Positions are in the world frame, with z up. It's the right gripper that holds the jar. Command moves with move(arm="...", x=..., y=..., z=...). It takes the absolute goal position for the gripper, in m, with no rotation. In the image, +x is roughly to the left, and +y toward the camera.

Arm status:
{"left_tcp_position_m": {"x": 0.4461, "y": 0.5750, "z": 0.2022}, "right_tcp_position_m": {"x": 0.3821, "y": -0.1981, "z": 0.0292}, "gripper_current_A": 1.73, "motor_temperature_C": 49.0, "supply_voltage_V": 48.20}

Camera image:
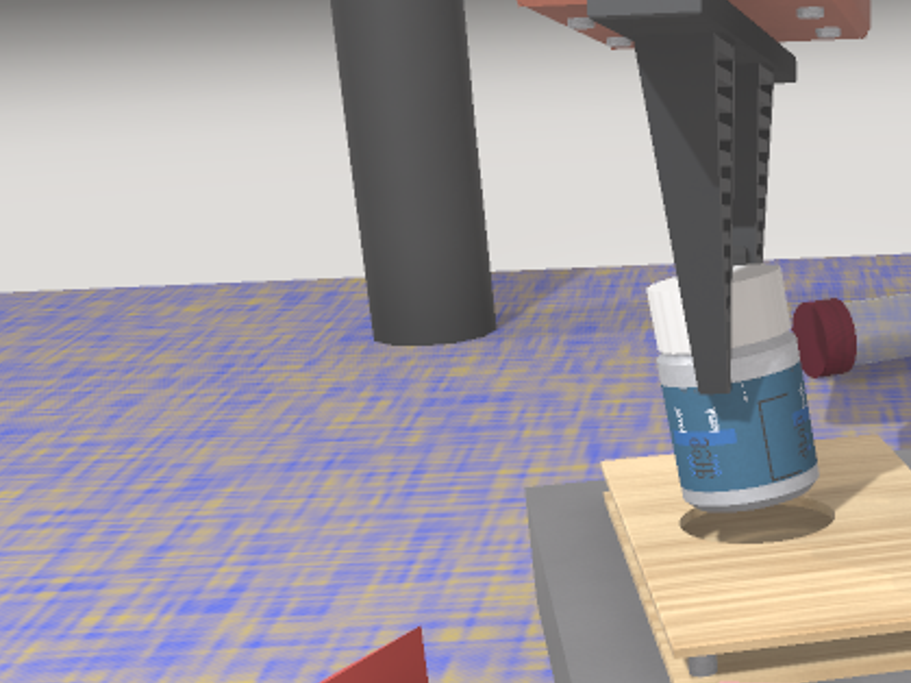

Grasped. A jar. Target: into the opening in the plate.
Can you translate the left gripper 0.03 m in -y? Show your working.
Now at {"x": 0.4461, "y": 0.5750, "z": 0.2022}
Move by {"x": 0.0000, "y": -0.0300, "z": 0.0000}
x: 0.4461 + 0.0000 = 0.4461
y: 0.5750 - 0.0300 = 0.5450
z: 0.2022 + 0.0000 = 0.2022
Answer: move(arm="left", x=0.4461, y=0.5450, z=0.2022)
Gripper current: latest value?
1.73 A
